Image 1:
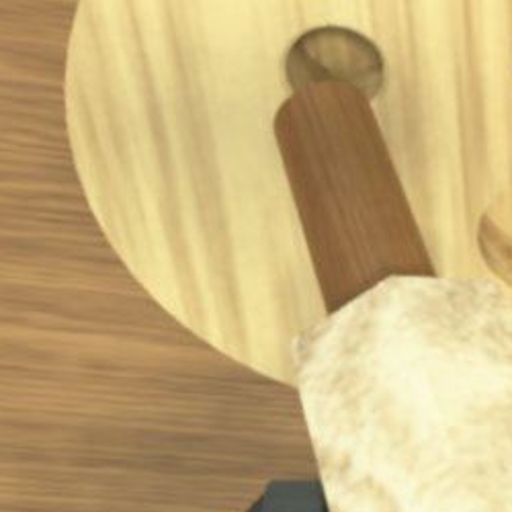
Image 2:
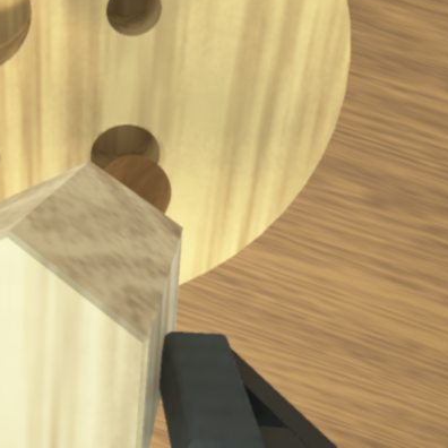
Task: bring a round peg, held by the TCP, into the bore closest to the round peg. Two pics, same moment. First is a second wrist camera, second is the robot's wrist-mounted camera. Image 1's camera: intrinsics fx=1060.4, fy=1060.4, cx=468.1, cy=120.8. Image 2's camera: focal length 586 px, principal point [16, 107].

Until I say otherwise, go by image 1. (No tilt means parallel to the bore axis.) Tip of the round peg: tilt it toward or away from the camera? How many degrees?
Away, 10°

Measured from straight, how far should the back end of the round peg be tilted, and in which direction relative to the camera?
10°, toward the camera
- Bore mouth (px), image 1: [334, 73]
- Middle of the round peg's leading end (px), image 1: [322, 118]
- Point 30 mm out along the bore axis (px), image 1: [312, 167]
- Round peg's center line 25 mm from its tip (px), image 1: [362, 235]
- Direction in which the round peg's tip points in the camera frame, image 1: [-0.32, -0.69, 0.65]
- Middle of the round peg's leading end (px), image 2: [134, 190]
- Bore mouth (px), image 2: [125, 157]
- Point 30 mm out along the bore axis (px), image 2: [143, 230]
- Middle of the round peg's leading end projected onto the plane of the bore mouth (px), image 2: [126, 156]
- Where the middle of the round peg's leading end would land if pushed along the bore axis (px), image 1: [332, 74]

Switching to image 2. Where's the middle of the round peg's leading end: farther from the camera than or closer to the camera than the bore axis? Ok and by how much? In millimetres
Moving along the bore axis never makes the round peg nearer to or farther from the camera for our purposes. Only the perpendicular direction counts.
0.1 mm closer
